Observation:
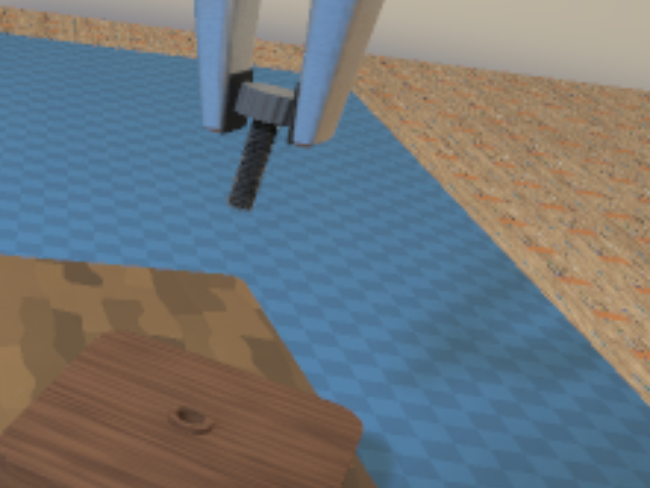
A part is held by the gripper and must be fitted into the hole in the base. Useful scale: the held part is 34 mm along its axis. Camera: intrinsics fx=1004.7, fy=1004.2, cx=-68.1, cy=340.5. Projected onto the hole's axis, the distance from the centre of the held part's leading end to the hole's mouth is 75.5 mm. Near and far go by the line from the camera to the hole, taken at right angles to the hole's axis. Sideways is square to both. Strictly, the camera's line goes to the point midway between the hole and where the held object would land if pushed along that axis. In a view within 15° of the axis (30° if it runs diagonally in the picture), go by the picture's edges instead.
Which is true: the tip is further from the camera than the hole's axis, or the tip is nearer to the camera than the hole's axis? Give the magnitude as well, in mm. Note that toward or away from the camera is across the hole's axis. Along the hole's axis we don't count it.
6 mm nearer
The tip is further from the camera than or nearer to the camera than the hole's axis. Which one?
Nearer
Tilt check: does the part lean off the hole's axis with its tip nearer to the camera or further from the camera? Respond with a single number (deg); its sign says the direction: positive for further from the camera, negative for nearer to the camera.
-6
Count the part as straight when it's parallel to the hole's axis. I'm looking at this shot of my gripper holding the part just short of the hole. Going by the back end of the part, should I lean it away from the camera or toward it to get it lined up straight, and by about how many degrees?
Toward the camera, 6°
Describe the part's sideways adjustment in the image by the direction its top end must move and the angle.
Left, 3°
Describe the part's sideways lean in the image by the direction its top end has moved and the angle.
Right, 3°
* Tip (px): (239, 206)
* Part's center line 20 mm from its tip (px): (261, 139)
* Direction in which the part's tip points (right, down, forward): [-0.18, 0.89, 0.42]
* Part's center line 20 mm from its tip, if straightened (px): (257, 139)
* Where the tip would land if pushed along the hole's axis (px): (180, 421)
